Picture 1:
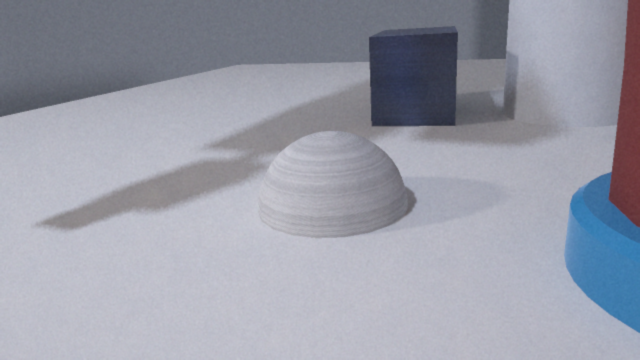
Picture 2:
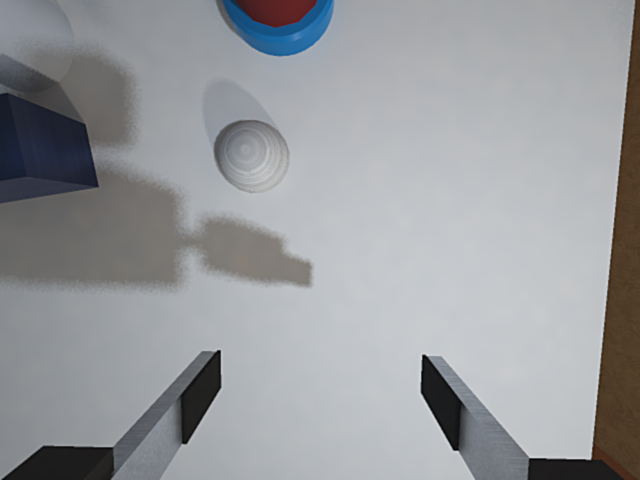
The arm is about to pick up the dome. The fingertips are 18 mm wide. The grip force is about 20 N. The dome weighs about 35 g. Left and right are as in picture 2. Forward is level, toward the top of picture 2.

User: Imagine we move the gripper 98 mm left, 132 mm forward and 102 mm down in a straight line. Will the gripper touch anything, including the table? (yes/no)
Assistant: yes
